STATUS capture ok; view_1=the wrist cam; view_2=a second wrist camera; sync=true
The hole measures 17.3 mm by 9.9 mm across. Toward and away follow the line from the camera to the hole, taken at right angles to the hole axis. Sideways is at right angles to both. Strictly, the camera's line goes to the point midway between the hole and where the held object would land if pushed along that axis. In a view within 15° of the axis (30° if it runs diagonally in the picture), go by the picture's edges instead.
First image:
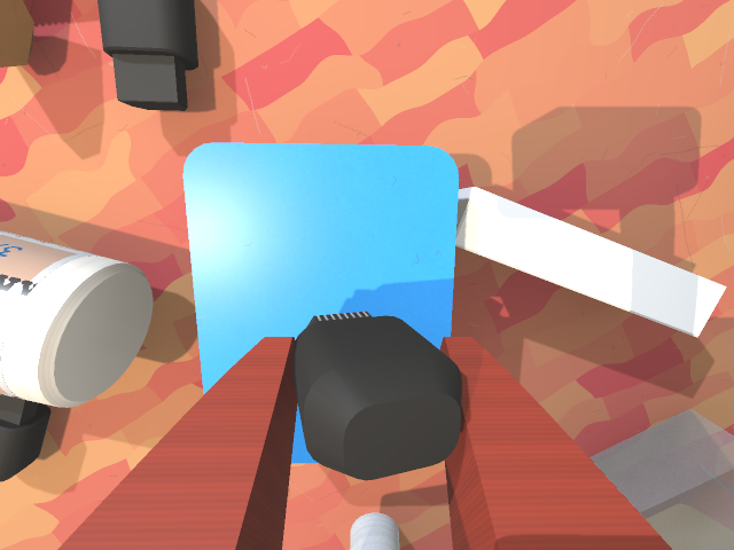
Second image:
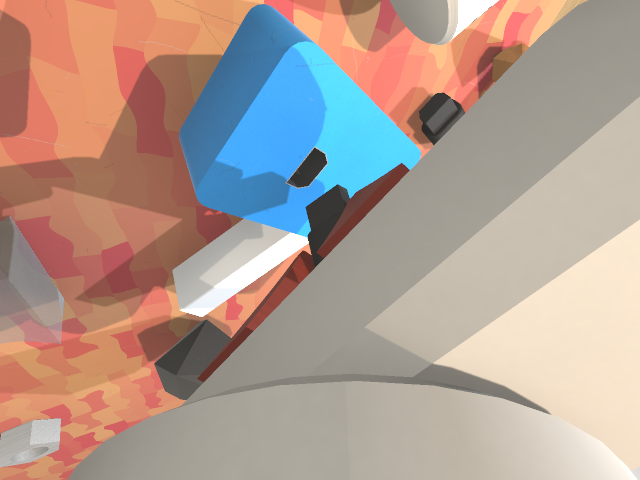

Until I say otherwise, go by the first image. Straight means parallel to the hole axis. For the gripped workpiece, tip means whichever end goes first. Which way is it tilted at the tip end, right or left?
left
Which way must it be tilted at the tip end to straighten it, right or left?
right
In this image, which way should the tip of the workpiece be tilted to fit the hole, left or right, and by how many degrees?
Right, 16 degrees
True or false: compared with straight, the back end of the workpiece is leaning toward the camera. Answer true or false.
true
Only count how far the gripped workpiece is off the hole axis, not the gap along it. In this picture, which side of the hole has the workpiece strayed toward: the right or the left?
It has strayed toward the right.
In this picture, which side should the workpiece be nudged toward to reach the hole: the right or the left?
It should be nudged toward the left.
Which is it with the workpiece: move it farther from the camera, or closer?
Move it farther from the camera, 8.6 mm.
